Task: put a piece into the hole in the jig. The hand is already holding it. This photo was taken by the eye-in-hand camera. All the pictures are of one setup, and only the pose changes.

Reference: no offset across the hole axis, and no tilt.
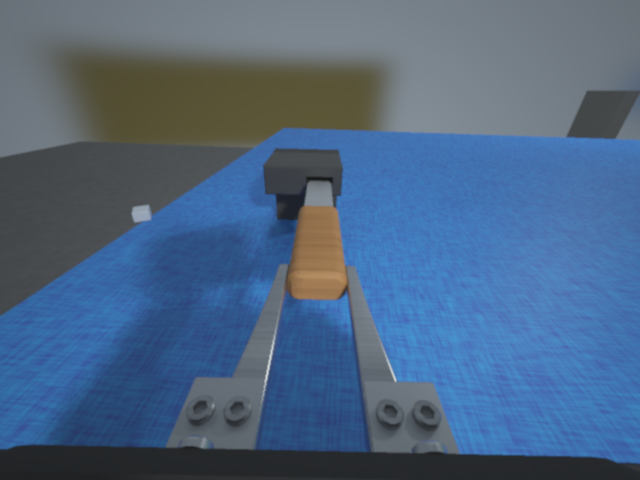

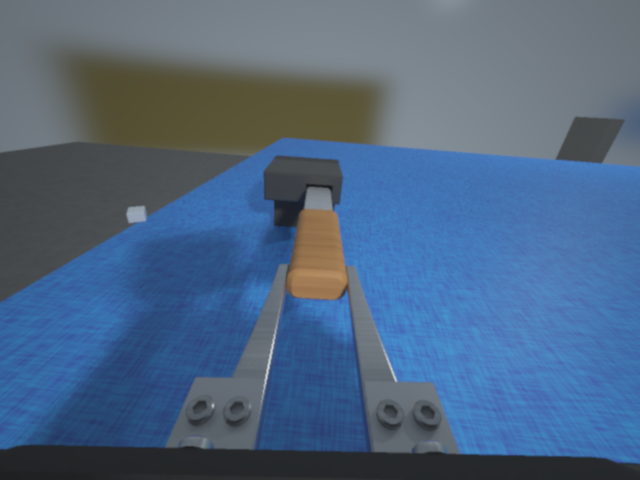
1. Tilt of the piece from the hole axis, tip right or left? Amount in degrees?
0°
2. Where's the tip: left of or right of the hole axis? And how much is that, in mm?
0.2 mm left
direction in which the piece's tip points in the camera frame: [0.01, -0.46, 0.89]

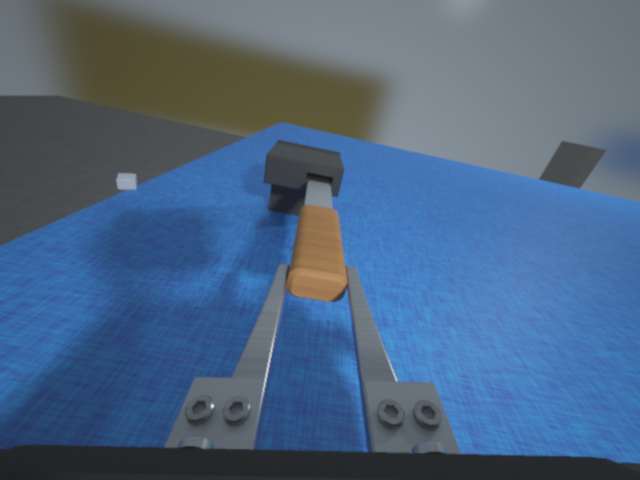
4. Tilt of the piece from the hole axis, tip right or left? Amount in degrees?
0°
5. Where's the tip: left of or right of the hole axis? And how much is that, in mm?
0.2 mm left
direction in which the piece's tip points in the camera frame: [0.01, -0.49, 0.87]
